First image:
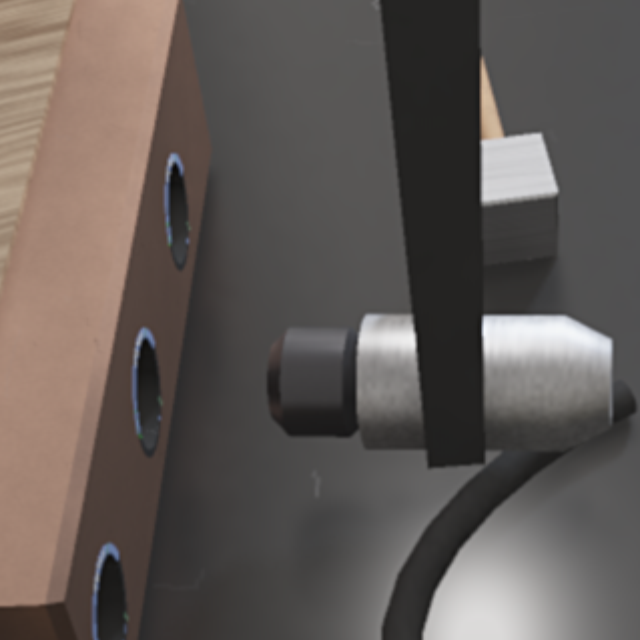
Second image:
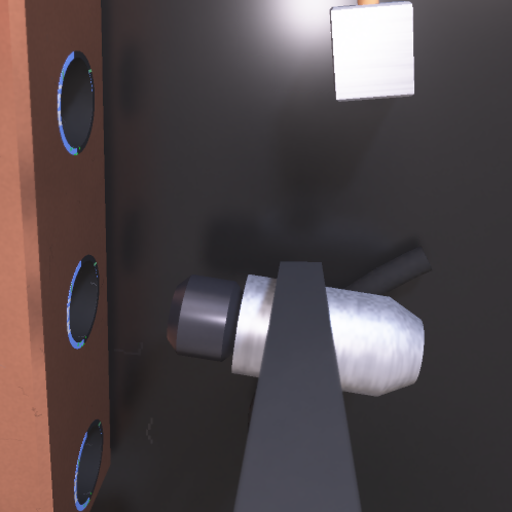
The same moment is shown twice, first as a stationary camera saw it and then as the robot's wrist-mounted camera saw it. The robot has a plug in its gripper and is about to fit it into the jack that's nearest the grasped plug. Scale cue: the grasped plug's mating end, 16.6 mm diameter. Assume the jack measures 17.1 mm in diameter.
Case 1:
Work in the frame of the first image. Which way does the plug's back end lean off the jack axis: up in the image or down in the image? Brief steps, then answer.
Tip at [275, 381]
50 mm back along its center line: [607, 383]
If it were straight, that would be at [606, 369]
The difference has a component of 14.1 px down in the image
At about 6.63 px/mm, that's 14.1 / 6.63 = 2.1 mm
Its back end leans asin(2.1 / 50) = 2° that way, so its tip points up in the image
Answer: Down
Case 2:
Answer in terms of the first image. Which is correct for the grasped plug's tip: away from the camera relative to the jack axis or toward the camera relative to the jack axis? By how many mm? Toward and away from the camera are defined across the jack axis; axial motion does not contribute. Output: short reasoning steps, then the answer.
The first image: tip at [275, 381], jack at [147, 393]
The second image: tip at [174, 312], jack at [84, 301]
Let g be the gap along the axis, d the offset away from the first image's camera, and s the offset downward in the first image
s ≈ -1.0 mm
In the first image it looks 18.7 mm out along the axis: 0.98 g + 0.21 d = 18.7
In the second image it looks 0.8 mm across the axis (down is positive): -0.95 d + 0.3 s = 0.8
Solving: g = 19.3 mm, d = -1.2 mm
Answer: Toward, 1.2 mm
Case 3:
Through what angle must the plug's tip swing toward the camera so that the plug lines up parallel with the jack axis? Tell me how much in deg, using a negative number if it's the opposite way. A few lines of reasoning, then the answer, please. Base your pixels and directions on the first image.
If it were straight, the plug would be seen about 82° from end-on
It's seen about 78° from end-on
Its back end leans 82 - 78 = 4° toward the camera, so its tip points away from the camera
Answer: +4
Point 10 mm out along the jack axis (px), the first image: [214, 390]
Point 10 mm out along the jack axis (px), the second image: [131, 305]
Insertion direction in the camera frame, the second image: [-1.00, -0.08, 0.02]
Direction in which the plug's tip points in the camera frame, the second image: [-0.99, -0.16, 0.01]
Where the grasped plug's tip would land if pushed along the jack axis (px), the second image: [81, 304]
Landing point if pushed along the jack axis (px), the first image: [145, 386]
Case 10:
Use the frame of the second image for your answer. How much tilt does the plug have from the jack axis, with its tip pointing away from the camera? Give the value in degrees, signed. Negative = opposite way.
-1
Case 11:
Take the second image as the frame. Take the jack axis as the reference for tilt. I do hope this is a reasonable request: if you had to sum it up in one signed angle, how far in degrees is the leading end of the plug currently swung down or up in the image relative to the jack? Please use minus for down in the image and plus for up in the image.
+4°
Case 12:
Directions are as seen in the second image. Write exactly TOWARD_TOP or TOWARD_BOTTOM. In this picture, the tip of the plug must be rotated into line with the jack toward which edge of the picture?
TOWARD_BOTTOM
